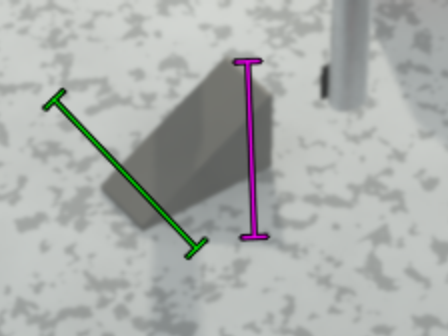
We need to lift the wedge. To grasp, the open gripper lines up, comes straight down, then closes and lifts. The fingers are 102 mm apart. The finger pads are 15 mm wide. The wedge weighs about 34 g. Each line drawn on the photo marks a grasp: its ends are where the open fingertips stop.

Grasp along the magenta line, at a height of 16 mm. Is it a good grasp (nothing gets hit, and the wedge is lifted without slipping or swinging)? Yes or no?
No
